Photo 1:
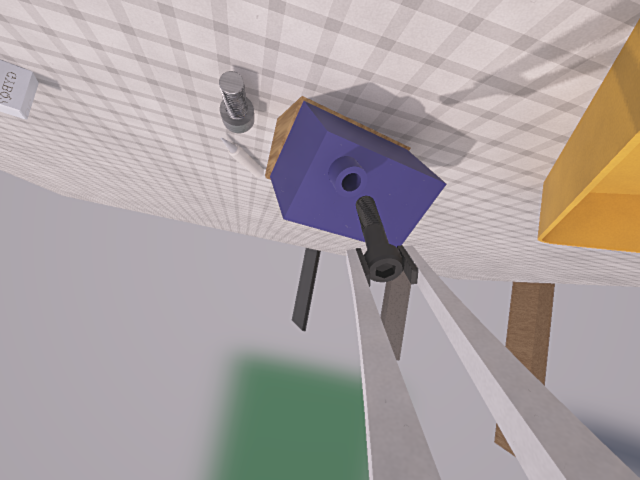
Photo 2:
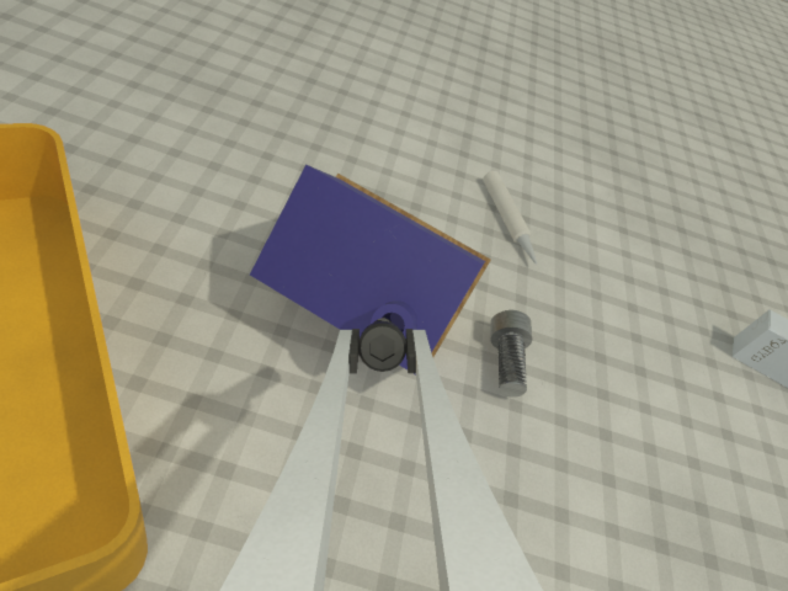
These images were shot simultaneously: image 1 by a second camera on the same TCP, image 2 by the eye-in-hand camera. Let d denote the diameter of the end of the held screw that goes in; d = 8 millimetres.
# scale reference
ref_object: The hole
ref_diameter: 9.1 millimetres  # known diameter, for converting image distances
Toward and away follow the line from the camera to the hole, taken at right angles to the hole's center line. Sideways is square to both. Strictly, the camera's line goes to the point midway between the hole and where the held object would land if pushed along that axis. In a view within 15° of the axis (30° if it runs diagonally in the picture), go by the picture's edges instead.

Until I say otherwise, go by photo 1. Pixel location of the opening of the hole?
(351, 182)

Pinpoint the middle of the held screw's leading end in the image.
(364, 203)

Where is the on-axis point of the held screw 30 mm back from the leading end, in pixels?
(380, 253)

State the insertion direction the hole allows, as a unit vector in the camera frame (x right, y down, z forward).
[-0.25, -0.60, 0.76]

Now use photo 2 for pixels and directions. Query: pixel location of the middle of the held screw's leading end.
(382, 330)

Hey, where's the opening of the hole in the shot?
(391, 325)

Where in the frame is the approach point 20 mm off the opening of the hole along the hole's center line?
(380, 333)

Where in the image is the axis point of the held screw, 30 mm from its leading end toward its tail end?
(382, 343)

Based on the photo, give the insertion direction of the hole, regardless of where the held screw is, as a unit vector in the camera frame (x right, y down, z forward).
[0.19, -0.08, 0.98]

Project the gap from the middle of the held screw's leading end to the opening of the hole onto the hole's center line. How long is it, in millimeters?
16.9 mm

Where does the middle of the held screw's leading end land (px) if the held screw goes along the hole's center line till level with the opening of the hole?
(391, 323)

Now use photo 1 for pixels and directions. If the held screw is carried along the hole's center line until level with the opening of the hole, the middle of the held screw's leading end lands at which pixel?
(351, 183)

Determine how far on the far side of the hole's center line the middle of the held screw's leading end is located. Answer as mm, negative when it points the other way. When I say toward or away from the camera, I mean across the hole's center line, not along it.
0.5

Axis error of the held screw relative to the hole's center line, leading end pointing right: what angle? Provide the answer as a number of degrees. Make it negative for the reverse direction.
10

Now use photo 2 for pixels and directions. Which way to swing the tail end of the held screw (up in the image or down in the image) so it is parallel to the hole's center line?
down

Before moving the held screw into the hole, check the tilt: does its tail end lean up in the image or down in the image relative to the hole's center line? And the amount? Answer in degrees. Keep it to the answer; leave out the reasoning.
up, 2 degrees
